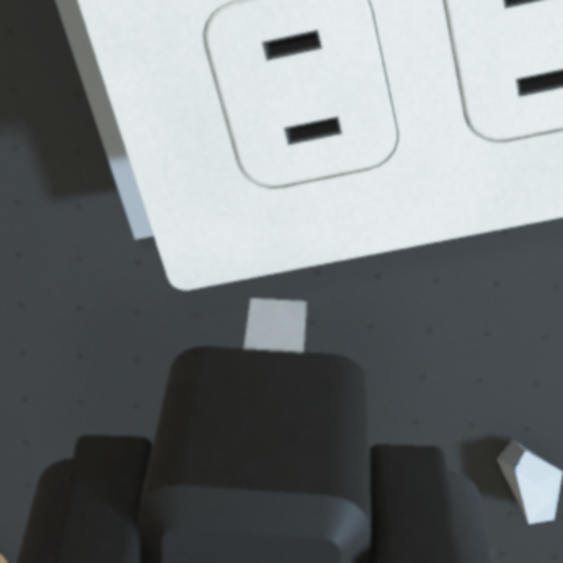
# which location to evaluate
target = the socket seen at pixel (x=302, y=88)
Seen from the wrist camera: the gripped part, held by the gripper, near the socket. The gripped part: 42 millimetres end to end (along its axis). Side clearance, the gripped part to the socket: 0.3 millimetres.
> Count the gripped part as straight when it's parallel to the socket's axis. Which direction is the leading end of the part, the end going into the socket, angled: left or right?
right

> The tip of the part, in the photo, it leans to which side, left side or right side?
right

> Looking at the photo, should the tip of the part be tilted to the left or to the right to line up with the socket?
To the left.

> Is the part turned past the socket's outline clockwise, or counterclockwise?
clockwise

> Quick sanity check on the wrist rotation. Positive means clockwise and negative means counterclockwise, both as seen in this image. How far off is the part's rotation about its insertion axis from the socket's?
15°

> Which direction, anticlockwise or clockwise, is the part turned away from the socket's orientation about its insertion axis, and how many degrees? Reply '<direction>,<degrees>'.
clockwise,15

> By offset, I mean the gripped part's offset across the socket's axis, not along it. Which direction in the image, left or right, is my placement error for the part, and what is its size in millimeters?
Left, 3 mm

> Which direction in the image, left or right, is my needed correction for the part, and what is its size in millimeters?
Right, 3 mm

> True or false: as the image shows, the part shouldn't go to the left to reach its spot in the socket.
True

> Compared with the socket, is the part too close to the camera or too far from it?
Too far
